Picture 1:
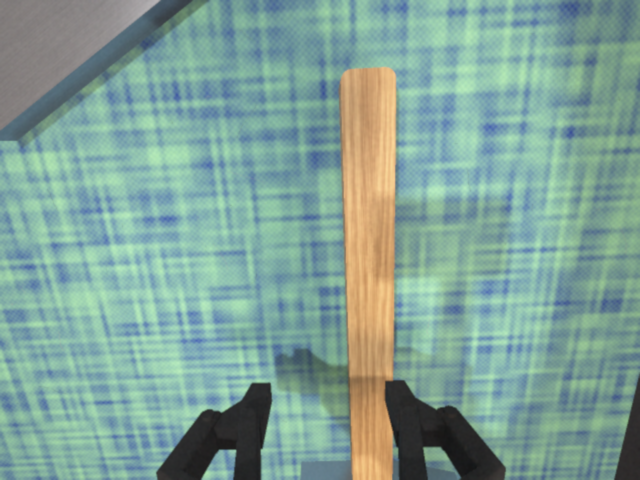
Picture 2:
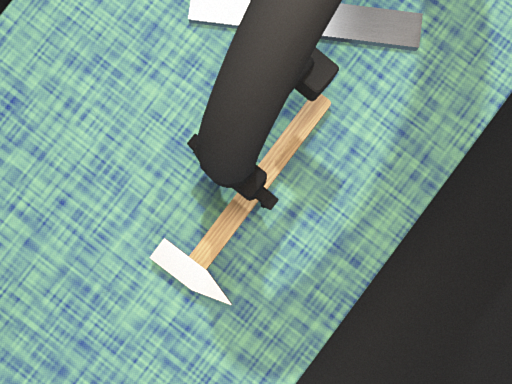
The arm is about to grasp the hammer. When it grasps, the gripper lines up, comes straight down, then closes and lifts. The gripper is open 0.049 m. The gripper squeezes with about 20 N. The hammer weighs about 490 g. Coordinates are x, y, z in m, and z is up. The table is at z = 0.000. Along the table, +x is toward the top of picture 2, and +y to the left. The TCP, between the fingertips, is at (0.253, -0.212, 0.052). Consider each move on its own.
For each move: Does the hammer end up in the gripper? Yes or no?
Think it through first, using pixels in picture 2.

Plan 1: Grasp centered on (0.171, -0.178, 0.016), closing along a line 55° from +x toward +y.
Open fingertips: (185, 241) and (221, 266)
Their height above the table: 0.016 m
Way in: clear.
The fingers overlap it by 0.004 m from their tips.
Width at the pads: 0.023 m
Once gripped, the pads press on it head-on.
Weight: about 490 g
Center of mass: (197, 258), 0.009 m horizontally from the middle of where it's gripped
The pads can hold that.
Answer: Yes

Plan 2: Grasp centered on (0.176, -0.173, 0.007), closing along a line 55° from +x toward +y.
Open fingertips: (181, 236) and (217, 262)
Their height above the table: 0.007 m
Way in: clear.
The fingers overlap it by 0.013 m from their tips.
Width at the pads: 0.022 m
Once gripped, the pads press on it head-on.
Weight: about 490 g
Center of mass: (197, 258), 0.010 m horizontally from the middle of where it's gripped
The pads can hold that.
Answer: Yes
